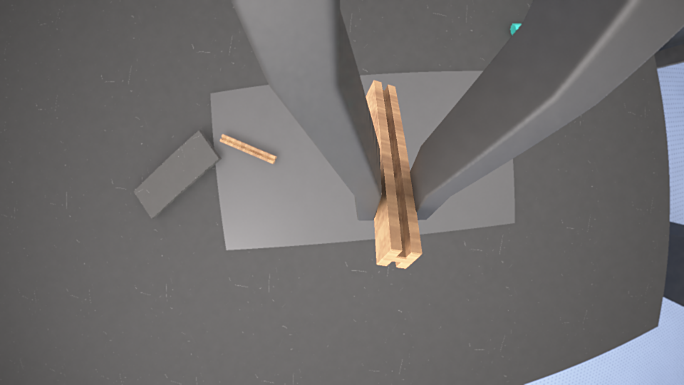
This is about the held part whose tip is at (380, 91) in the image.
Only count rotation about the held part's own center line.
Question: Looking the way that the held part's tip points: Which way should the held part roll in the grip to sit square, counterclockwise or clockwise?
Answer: counterclockwise
